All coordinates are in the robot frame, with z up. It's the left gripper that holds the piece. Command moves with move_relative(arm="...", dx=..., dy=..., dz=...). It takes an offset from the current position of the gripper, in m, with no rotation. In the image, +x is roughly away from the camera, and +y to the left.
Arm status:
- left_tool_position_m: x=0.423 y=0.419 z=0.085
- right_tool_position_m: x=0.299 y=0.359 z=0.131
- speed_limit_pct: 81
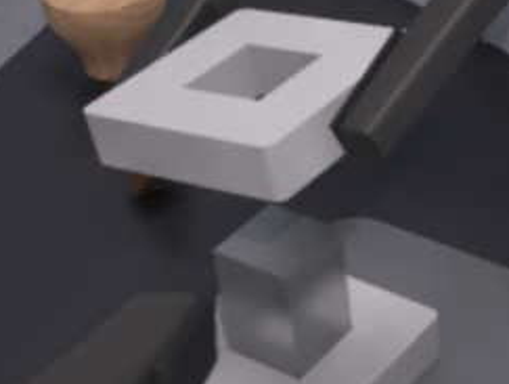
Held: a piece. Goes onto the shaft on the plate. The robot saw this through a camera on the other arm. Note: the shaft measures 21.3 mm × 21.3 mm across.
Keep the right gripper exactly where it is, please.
move_relative(arm="right", dx=0.000, dy=0.000, dz=0.000)
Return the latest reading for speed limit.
81%
